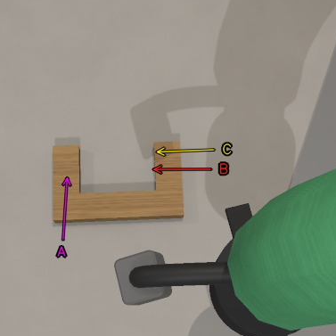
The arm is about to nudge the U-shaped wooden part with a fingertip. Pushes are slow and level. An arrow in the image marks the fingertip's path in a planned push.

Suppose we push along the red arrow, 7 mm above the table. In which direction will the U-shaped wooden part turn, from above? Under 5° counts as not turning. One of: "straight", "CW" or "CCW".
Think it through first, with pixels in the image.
The push goes from (210, 169) to (153, 169).
In the image, it goes mostly left.
The center of mass is at (118, 189).
The push's line passes above the center of mass.
Pushing left, above the center of mass, turns it counterclockwise.
Answer: CCW
